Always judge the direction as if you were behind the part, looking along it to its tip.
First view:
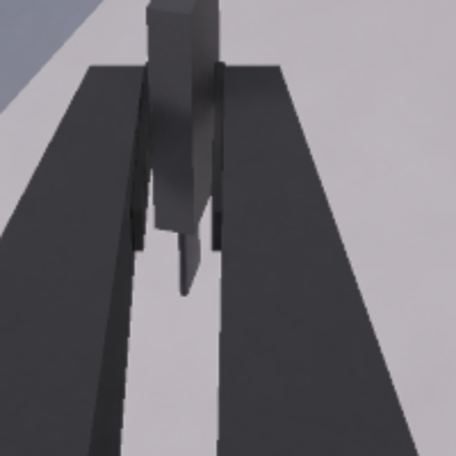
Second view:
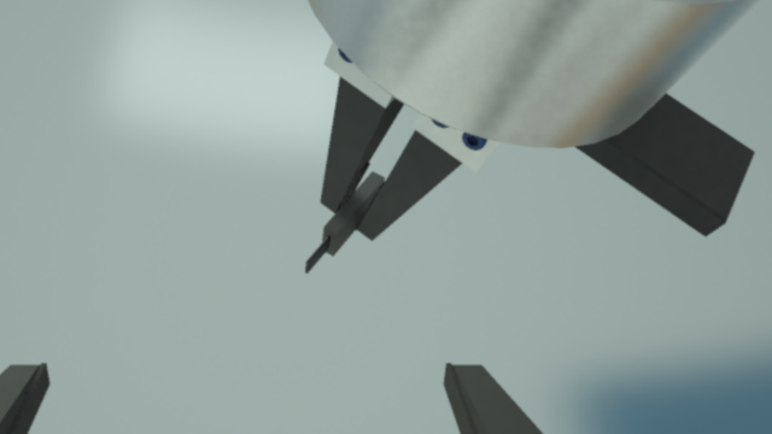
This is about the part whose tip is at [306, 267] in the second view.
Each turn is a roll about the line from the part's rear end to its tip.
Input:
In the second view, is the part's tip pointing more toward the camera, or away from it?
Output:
toward

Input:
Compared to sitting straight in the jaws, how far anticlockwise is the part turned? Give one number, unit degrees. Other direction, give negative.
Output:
-14

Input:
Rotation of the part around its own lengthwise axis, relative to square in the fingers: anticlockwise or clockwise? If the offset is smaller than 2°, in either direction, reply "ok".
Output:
clockwise
